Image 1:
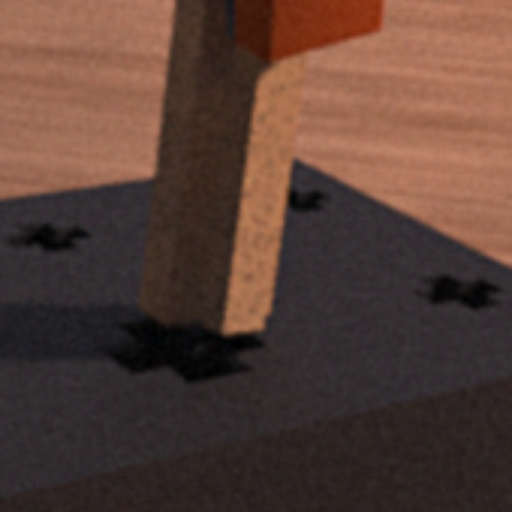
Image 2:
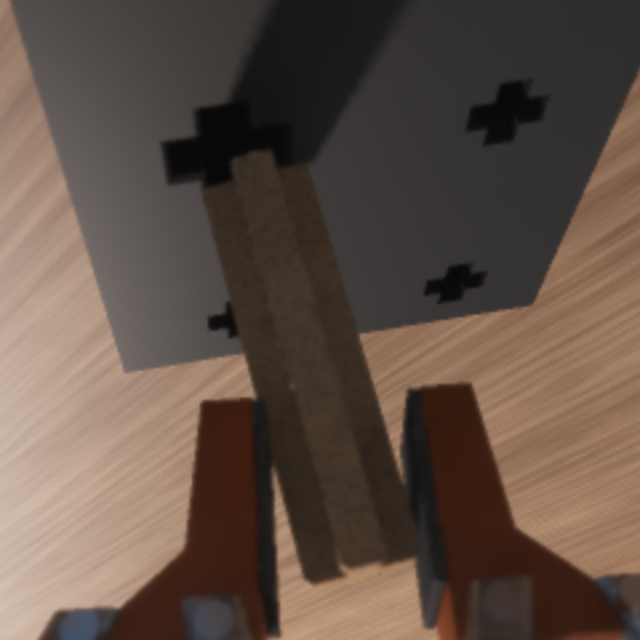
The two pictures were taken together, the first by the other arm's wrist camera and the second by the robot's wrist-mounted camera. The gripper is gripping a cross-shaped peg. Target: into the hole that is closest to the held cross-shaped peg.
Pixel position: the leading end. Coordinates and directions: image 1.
(203, 319)
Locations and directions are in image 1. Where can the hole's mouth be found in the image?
(183, 346)
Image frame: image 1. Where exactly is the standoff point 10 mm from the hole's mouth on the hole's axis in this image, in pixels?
(185, 270)
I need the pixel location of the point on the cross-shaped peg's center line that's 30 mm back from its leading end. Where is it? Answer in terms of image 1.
(235, 80)
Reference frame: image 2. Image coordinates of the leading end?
(254, 181)
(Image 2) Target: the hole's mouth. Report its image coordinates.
(228, 154)
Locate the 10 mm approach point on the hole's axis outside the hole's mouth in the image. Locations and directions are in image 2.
(240, 209)
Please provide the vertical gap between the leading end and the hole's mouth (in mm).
1.5 mm
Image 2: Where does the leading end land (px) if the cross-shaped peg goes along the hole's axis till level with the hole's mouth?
(252, 174)
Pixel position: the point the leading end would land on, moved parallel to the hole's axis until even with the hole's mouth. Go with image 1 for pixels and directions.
(203, 329)
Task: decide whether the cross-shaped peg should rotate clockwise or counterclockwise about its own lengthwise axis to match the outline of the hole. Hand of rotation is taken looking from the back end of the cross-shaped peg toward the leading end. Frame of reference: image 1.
clockwise
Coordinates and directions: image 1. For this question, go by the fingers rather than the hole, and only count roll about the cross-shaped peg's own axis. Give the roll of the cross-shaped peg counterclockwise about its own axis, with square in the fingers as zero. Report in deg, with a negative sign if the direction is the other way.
2
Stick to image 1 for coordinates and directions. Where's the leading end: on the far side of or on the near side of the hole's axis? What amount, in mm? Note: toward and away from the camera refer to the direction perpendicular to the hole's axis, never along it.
far side, 5.3 mm
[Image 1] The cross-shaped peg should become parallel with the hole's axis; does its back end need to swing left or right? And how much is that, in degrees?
left, 6°
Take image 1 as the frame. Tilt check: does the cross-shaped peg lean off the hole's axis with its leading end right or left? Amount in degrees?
left, 6°
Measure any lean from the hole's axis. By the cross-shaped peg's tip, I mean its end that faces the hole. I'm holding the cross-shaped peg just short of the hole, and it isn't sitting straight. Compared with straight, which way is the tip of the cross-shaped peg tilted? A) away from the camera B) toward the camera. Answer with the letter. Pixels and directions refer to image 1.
B
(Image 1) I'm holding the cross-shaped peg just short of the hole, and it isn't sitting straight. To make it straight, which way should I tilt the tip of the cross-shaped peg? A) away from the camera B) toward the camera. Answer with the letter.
A
